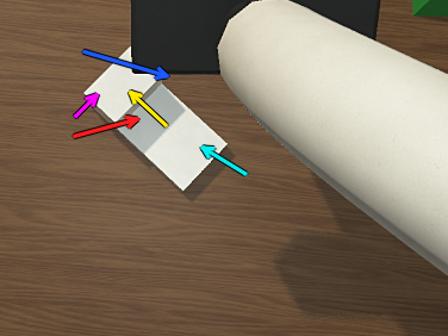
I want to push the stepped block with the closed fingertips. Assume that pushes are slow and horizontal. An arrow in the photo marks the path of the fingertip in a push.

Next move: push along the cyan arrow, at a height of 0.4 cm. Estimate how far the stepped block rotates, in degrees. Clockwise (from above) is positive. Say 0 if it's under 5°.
0
